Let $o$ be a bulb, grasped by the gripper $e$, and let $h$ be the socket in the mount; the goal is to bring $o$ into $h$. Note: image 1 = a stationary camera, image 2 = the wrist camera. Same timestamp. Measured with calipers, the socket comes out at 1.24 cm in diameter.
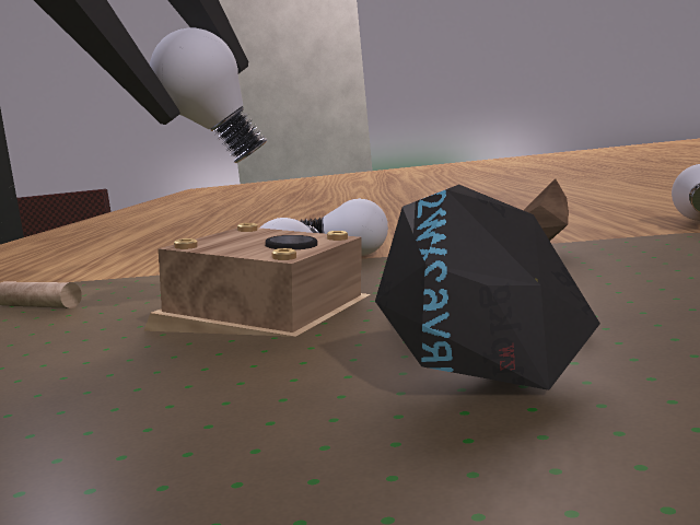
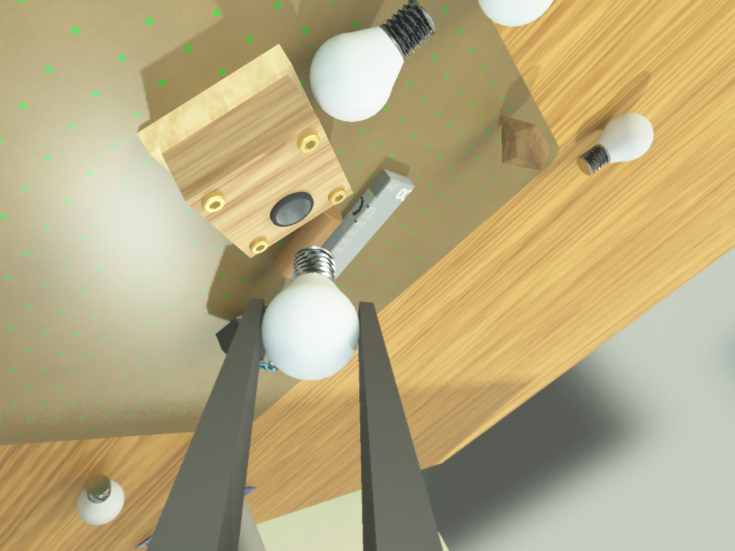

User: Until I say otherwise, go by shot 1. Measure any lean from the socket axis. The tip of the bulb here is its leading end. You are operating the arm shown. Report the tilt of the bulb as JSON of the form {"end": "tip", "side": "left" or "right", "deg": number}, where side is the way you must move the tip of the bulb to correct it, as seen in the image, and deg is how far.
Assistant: {"end": "tip", "side": "left", "deg": 35}

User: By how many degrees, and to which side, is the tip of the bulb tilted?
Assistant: 35° to the right

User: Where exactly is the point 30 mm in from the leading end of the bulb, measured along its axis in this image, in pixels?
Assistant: [186, 62]

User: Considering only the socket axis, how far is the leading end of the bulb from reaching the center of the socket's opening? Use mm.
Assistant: 25 mm

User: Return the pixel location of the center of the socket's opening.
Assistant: [291, 239]

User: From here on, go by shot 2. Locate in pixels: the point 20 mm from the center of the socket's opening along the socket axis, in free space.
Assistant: [322, 259]

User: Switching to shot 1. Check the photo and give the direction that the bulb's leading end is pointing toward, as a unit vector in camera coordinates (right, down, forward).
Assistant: [0.56, 0.78, 0.27]

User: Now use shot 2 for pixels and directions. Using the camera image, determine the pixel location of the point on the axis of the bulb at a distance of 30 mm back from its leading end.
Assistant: [310, 341]

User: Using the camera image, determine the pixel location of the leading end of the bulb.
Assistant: [314, 261]

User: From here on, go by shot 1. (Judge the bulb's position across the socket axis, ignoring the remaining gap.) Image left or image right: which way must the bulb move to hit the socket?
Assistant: Image right

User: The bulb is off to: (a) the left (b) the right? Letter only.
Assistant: a

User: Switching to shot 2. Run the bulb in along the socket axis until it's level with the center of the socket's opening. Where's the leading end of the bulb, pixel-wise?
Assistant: [276, 197]

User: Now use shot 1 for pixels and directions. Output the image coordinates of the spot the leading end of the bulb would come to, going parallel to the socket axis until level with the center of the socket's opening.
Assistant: [253, 236]

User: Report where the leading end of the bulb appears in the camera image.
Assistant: [251, 152]

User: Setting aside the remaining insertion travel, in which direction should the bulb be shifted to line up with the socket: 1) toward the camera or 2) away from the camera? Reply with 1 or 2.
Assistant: 1

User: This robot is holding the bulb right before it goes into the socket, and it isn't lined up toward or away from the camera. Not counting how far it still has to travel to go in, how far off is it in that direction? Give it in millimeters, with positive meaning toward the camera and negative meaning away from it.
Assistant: -5 mm

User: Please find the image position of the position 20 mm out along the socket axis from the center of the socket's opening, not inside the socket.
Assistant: [290, 170]

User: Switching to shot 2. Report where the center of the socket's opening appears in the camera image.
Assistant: [293, 212]
